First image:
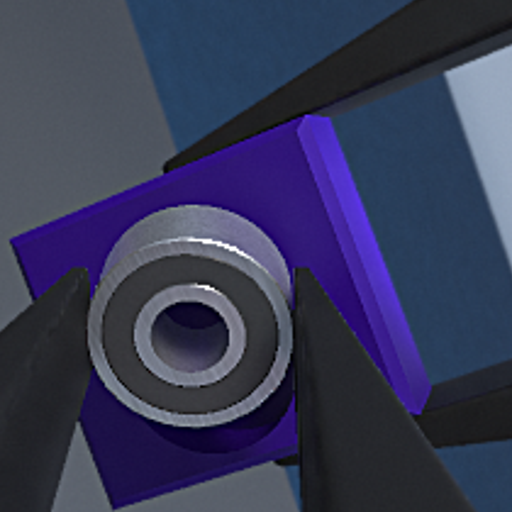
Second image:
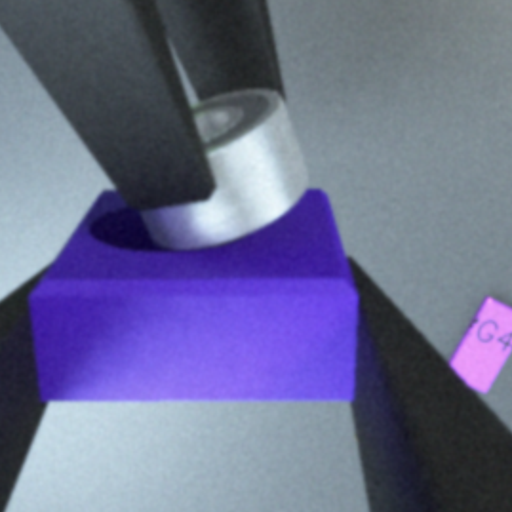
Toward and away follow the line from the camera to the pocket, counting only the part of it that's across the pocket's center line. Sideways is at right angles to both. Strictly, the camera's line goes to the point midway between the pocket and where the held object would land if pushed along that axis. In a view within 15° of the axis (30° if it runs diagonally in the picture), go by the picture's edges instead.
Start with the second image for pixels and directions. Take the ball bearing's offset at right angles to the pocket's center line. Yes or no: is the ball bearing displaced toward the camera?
Yes

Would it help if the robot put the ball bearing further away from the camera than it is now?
Yes

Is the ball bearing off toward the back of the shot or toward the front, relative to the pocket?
Toward the front

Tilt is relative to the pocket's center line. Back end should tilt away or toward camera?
away

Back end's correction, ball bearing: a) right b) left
a

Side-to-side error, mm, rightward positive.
11 mm
